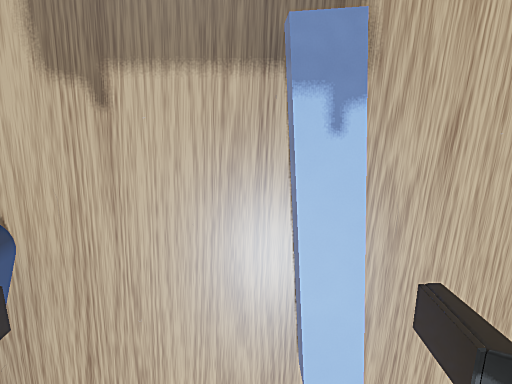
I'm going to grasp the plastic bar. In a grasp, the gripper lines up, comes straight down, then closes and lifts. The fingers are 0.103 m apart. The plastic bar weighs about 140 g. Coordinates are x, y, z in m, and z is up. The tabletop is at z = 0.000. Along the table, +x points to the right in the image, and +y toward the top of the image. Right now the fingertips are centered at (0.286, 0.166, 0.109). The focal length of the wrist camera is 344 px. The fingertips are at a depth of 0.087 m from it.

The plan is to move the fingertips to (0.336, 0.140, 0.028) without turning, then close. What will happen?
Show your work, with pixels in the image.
Open fingertips: (230, 259) and (434, 258)
Their height above the table: 0.028 m
Way in: clear.
Between the pads: nothing. They close 0.005 m short of it.
Answer: The fingers miss it, and close on air.
